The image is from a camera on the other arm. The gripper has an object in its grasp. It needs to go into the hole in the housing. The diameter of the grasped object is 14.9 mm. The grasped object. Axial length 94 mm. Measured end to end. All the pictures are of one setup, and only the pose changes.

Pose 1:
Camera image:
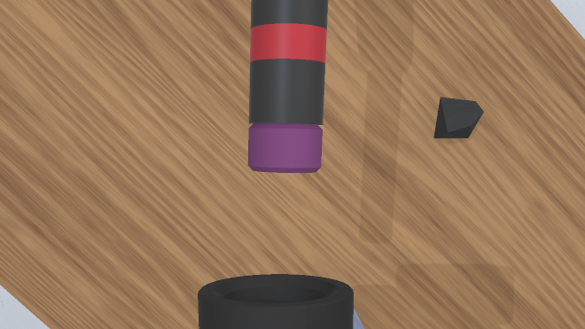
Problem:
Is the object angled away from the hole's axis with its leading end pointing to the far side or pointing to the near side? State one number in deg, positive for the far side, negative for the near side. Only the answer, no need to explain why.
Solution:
+2
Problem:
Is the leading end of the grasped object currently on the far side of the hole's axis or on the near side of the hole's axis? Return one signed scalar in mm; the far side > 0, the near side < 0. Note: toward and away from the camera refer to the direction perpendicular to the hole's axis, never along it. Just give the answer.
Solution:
+13
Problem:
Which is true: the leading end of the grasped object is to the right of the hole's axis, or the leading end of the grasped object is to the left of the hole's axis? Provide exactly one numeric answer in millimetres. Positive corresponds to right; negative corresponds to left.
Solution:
+2
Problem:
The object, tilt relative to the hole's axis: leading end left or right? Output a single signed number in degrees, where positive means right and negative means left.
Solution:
-2
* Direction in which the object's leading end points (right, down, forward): [-0.02, 0.98, 0.19]
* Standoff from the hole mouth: 22 mm

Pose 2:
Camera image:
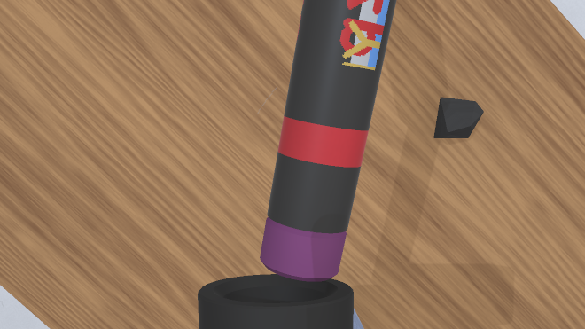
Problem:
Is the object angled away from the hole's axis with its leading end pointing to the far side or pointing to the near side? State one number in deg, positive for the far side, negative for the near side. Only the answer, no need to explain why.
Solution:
+8
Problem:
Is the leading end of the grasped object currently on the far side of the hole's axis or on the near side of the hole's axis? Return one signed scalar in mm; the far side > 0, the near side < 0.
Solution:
0
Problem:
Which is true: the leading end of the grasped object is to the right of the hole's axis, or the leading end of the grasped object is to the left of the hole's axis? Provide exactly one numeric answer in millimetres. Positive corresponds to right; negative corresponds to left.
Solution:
+4
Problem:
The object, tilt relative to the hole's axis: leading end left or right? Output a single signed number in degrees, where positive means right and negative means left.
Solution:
-10
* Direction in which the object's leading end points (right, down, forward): [-0.16, 0.94, 0.30]
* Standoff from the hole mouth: 4 mm

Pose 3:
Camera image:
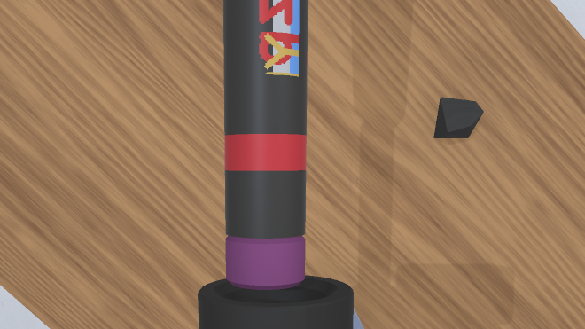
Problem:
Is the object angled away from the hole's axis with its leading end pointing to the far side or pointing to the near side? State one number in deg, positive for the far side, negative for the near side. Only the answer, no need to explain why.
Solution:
0
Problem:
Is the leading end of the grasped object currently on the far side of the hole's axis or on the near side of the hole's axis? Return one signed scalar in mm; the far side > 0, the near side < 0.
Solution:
0
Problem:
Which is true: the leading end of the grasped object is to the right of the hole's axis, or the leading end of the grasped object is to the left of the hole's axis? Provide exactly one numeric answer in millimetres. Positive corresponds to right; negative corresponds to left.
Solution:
-2
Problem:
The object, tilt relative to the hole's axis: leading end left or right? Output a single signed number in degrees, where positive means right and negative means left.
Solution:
-1
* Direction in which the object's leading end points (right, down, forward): [0.00, 0.99, 0.16]
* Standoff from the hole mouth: 1 mm

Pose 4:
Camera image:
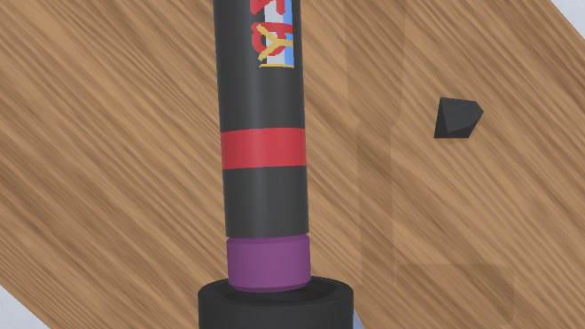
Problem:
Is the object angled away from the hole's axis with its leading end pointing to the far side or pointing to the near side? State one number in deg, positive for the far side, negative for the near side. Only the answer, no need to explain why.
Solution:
-2
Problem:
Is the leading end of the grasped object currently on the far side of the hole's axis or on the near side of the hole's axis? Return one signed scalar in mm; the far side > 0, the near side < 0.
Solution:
-5
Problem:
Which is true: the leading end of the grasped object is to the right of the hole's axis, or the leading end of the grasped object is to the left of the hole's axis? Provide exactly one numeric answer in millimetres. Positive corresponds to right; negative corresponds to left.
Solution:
-1
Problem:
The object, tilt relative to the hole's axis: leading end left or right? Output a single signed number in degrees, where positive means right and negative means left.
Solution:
+2
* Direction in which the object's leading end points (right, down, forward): [0.05, 0.99, 0.13]
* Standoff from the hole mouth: 2 mm

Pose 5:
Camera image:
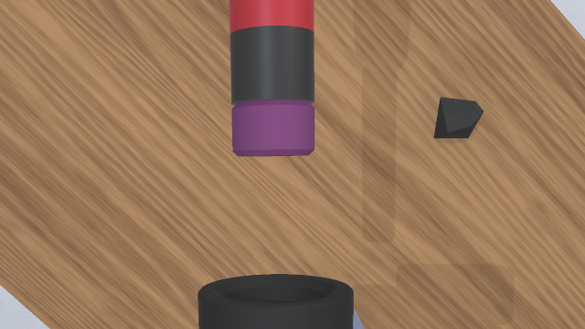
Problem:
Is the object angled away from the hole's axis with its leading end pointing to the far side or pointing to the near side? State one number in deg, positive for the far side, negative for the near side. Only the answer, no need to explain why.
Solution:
0
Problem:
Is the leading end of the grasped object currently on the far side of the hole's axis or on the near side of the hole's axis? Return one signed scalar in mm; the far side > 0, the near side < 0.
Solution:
0
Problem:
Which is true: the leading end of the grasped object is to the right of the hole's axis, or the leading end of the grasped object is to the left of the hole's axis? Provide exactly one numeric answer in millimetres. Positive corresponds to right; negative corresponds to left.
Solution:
0
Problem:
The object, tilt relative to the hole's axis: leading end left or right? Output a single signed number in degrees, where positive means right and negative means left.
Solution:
0
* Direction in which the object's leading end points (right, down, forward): [0.02, 0.99, 0.16]
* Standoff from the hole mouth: 25 mm

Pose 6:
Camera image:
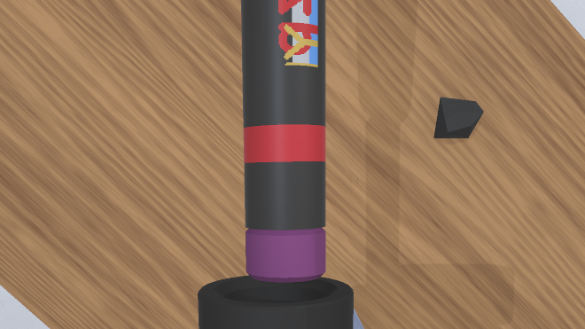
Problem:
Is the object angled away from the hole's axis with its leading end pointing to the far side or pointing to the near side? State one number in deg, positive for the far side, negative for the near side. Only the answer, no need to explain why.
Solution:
-1
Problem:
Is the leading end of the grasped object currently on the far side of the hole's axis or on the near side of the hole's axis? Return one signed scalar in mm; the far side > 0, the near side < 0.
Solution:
0
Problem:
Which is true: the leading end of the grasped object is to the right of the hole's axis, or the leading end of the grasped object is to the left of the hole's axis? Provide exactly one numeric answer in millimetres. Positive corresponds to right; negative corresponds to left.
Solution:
+2
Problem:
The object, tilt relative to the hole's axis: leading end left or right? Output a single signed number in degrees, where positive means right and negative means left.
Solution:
0
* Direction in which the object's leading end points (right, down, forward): [0.02, 0.99, 0.14]
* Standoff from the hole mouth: 2 mm

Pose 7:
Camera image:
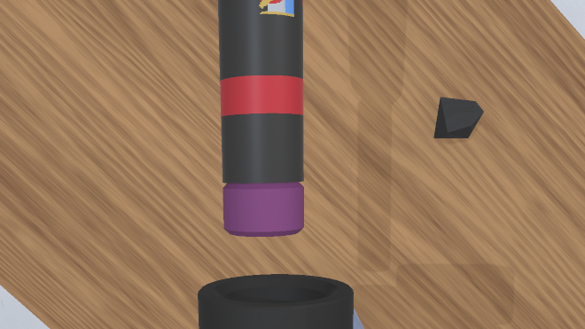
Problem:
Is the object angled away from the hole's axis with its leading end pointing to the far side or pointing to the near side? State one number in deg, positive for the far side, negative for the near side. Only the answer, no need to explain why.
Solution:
0
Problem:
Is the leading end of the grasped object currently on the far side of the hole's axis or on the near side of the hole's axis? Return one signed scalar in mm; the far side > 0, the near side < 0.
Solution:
0
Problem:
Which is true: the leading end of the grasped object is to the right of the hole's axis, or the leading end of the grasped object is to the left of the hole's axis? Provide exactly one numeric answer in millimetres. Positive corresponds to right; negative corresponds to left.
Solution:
-2
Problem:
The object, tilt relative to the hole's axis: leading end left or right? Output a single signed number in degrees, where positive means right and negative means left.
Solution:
0
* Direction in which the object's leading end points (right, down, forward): [0.02, 0.99, 0.16]
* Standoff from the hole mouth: 11 mm

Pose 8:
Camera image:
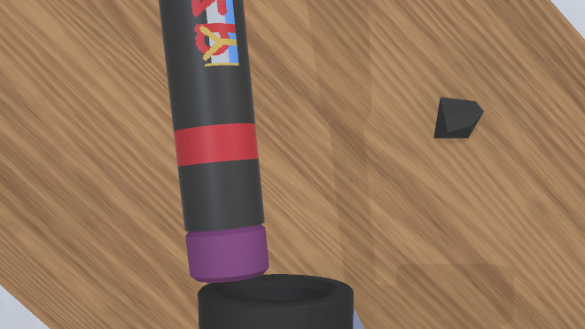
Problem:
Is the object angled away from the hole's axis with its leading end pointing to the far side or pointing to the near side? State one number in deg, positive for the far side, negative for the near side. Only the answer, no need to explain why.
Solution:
-1
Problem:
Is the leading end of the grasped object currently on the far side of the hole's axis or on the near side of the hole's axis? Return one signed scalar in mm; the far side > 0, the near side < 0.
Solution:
0
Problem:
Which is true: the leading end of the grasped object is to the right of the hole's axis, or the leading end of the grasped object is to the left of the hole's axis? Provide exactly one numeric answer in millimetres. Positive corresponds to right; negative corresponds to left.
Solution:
-8
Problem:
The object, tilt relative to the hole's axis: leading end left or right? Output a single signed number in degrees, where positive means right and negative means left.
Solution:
+5
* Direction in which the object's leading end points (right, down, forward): [0.10, 0.99, 0.13]
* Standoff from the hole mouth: 3 mm
